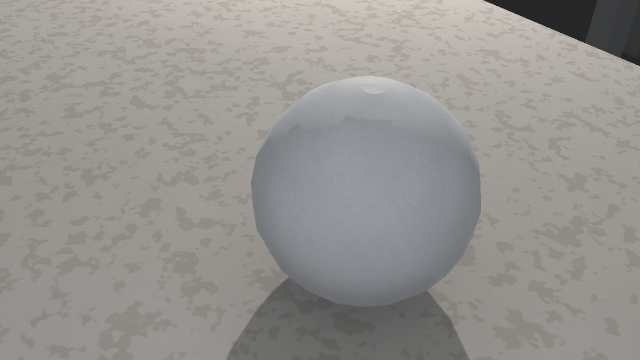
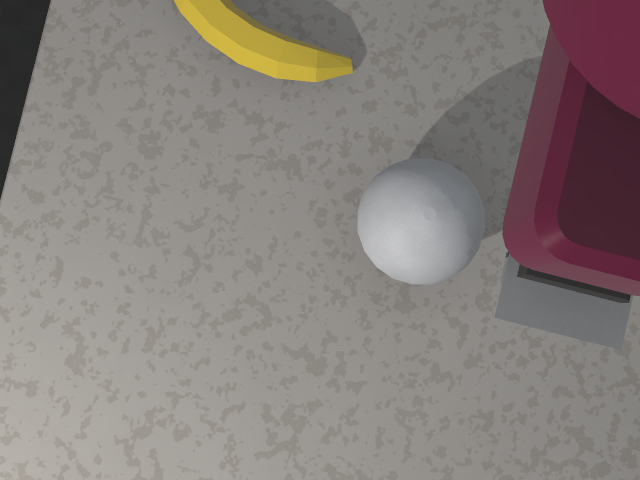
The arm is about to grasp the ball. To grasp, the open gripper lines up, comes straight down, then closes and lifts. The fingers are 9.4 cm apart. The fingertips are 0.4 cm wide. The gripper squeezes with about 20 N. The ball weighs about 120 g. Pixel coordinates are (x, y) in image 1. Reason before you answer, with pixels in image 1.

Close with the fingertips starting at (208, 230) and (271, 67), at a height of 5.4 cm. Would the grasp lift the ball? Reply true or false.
Way in: clear.
Between the pads: nothing. They close 0.5 cm to the side of it.
Answer: false
